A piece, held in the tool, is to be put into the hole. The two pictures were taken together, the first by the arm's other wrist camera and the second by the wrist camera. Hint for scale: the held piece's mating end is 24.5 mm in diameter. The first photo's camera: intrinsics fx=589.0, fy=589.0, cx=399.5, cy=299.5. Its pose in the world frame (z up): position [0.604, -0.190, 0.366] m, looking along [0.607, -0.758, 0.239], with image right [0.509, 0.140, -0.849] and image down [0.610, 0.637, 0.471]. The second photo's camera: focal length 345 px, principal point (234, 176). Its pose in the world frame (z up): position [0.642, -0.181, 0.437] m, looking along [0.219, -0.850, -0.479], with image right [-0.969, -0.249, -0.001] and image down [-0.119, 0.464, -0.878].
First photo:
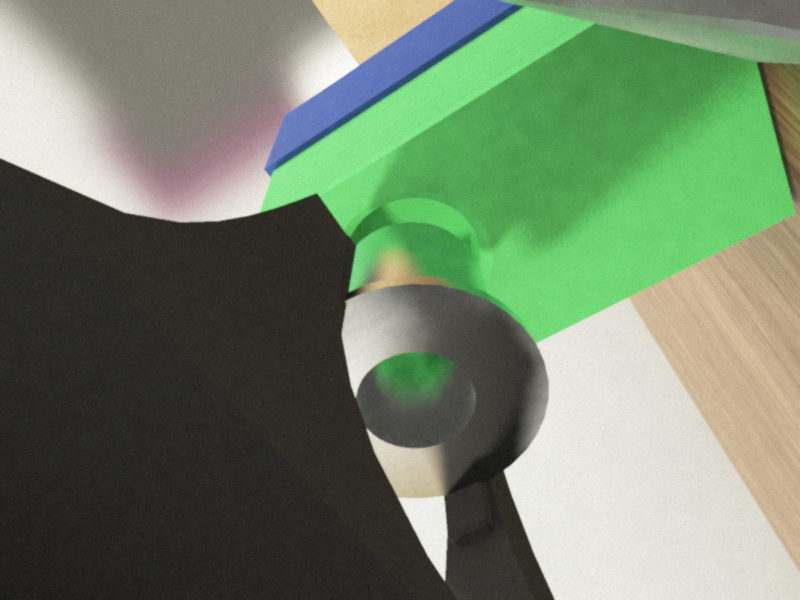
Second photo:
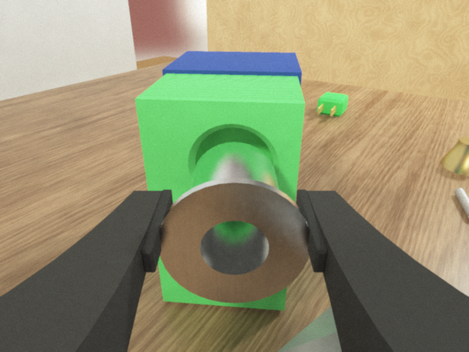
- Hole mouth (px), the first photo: (413, 266)
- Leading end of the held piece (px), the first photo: (411, 289)
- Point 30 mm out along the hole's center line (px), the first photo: (430, 369)
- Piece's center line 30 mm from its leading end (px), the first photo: (415, 397)
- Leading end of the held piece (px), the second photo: (234, 180)
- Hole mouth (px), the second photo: (233, 167)
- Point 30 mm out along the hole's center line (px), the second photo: (220, 223)
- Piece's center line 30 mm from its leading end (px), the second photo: (234, 246)
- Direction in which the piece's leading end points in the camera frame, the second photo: [0.00, -0.47, 0.88]
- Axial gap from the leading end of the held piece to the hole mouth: 9 mm
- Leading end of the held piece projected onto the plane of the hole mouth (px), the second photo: (237, 165)
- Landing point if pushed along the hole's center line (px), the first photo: (407, 262)
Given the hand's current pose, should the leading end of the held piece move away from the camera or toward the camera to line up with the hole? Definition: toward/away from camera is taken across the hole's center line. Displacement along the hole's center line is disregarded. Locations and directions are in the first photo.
Away
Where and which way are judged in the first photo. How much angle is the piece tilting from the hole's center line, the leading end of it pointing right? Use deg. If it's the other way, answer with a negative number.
3
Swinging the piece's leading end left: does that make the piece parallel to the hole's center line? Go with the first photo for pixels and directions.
Yes
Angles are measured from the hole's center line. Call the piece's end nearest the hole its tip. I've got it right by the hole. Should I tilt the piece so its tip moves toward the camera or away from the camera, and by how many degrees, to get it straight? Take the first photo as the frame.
Tip toward the camera, 5°
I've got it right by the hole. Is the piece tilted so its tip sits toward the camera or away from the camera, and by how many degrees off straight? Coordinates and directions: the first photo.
Tip away from the camera, 5°
